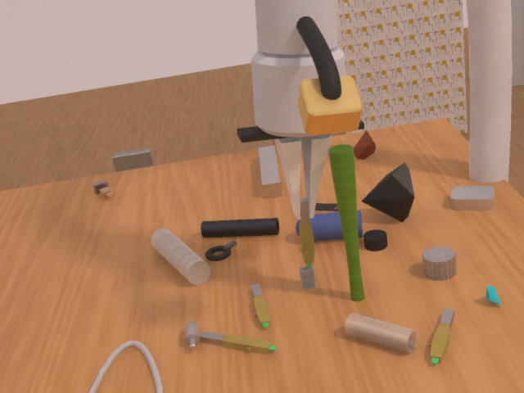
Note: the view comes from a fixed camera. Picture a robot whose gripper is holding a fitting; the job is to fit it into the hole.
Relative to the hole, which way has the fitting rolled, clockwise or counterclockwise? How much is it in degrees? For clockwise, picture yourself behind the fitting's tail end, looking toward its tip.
Hard to tell from this view: somewhere between 19° clockwise and 61° counterclockwise. I'd look again from closer, or from another side.

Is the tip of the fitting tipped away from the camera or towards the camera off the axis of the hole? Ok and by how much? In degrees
away, 3°

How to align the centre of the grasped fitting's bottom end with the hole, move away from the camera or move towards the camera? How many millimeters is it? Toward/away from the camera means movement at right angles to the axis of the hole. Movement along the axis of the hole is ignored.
away, 1.2 mm

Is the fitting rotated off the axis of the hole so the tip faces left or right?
left

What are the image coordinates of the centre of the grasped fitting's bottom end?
(309, 267)

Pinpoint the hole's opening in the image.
(306, 268)

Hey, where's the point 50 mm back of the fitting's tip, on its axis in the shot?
(304, 218)

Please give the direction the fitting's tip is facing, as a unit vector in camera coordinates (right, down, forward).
[0.11, 0.89, 0.44]

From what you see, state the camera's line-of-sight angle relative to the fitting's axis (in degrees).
58°

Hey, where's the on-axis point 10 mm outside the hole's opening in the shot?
(304, 258)

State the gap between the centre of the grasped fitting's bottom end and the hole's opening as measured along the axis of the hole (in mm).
1.0 mm

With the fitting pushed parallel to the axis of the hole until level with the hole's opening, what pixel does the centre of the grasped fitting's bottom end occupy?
(309, 268)

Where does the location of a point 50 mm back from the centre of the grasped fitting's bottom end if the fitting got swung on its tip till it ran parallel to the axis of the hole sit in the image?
(302, 217)
